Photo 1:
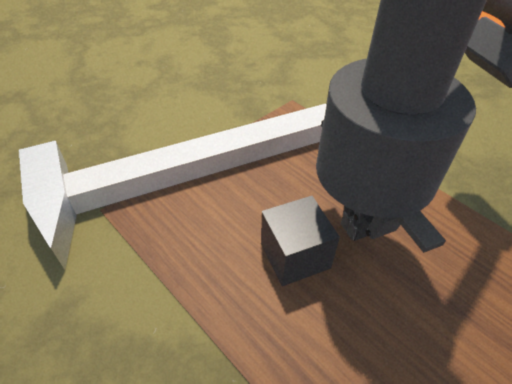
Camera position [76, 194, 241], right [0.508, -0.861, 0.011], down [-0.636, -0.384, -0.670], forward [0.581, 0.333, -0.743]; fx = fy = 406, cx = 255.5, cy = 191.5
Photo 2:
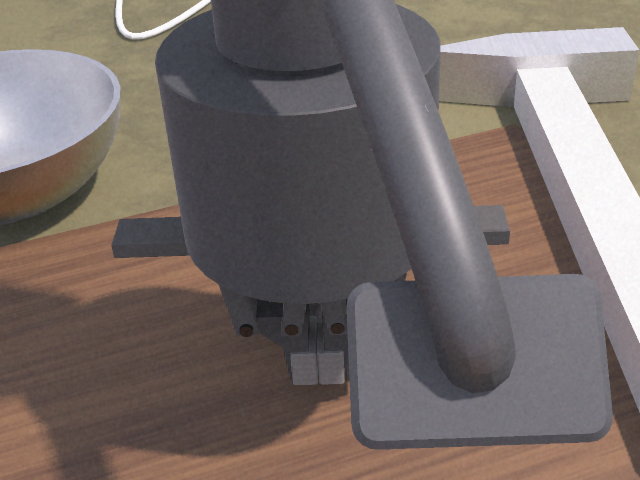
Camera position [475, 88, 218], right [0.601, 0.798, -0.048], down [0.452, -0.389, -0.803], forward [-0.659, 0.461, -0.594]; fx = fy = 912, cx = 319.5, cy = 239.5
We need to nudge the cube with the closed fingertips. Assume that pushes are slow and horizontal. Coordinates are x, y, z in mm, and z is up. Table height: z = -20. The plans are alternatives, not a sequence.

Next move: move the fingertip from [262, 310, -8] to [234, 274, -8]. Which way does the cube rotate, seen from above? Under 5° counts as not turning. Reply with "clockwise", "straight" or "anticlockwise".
anticlockwise

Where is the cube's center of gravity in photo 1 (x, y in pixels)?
[297, 240]

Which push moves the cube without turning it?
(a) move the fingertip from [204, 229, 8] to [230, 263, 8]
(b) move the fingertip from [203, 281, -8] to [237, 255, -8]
(b)
